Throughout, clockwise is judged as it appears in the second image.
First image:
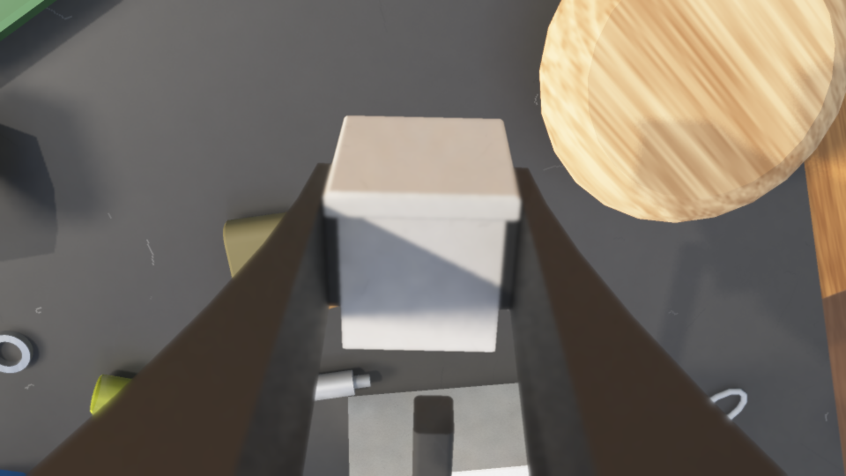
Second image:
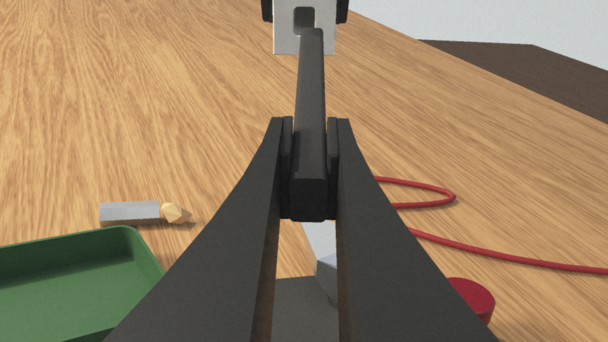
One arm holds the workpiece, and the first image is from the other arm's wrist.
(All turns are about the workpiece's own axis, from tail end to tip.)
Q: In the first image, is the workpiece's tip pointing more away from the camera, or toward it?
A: toward
